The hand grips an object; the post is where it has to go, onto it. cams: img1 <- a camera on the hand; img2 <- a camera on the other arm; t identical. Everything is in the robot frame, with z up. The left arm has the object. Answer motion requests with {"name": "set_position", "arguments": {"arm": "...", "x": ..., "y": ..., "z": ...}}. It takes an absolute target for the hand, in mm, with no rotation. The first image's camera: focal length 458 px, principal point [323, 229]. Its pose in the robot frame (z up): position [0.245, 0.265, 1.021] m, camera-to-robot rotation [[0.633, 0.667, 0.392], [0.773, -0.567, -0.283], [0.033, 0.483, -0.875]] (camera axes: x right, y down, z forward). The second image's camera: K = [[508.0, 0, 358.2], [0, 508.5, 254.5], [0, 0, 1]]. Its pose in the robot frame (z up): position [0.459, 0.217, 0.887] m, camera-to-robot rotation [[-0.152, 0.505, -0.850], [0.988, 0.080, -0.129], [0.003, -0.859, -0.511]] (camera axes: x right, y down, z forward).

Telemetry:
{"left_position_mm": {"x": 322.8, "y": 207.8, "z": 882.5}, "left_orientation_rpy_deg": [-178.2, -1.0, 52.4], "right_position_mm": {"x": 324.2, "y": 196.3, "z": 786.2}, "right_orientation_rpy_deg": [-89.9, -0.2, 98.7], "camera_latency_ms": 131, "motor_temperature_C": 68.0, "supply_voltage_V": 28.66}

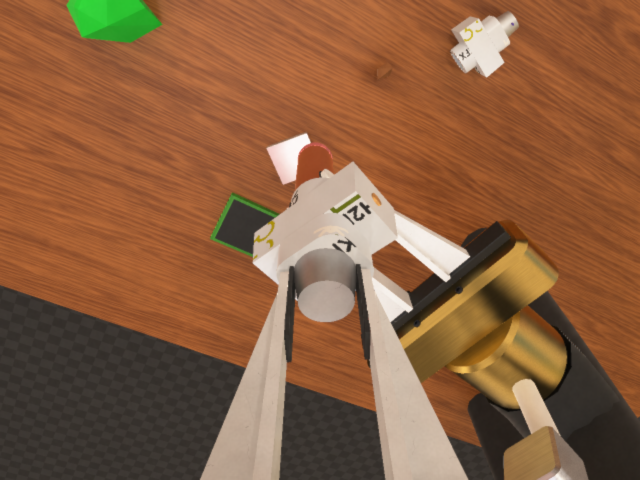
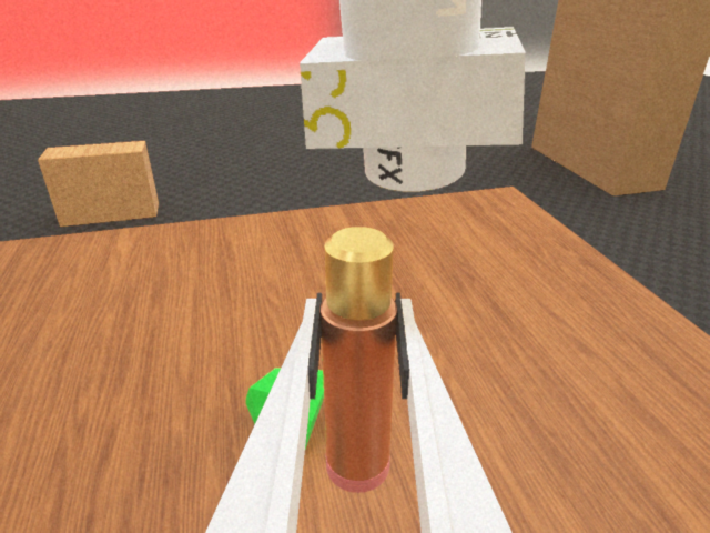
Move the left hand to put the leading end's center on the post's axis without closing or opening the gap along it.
{"name": "set_position", "arguments": {"arm": "left", "x": 334.7, "y": 193.4, "z": 882.8}}
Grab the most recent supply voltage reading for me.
28.66 V
